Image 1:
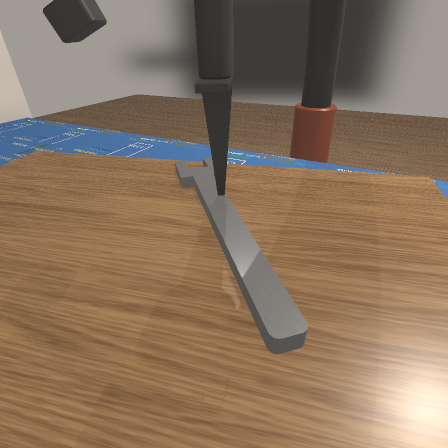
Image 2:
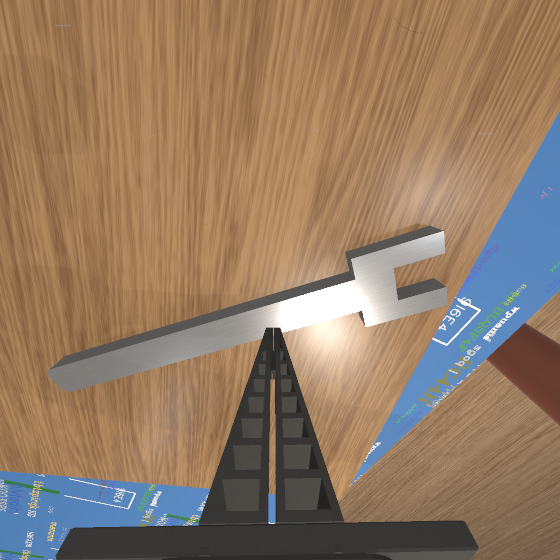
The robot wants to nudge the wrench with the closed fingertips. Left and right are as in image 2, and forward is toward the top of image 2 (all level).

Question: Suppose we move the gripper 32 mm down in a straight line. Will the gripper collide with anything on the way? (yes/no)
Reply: yes
